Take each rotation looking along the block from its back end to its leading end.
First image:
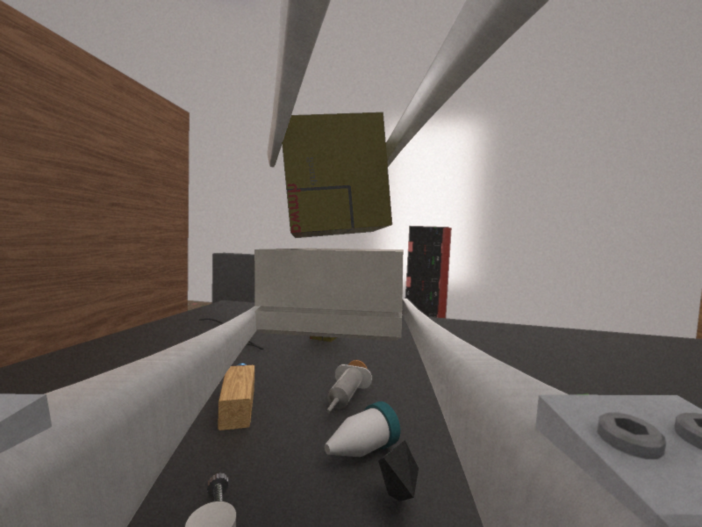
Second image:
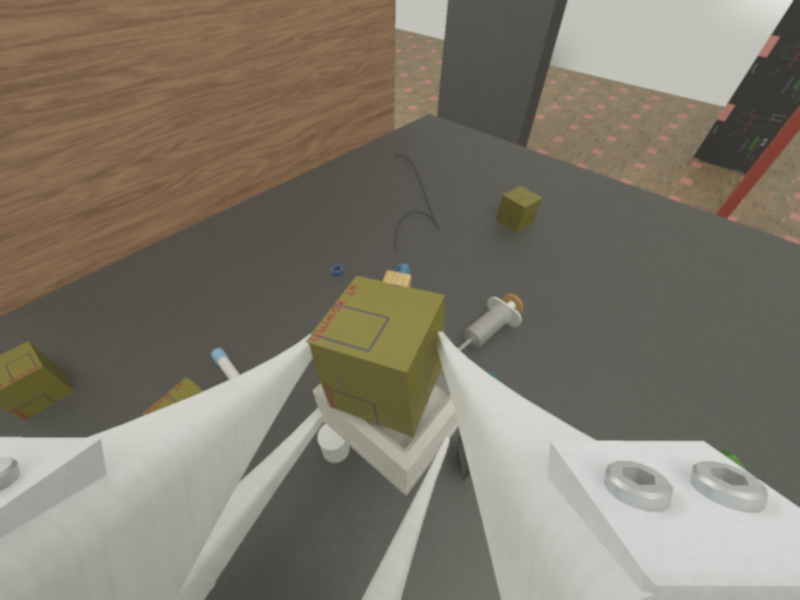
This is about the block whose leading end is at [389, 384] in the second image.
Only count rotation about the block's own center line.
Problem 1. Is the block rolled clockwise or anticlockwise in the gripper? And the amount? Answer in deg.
clockwise, 23 degrees

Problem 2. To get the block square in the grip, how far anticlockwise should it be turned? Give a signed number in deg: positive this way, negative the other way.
23
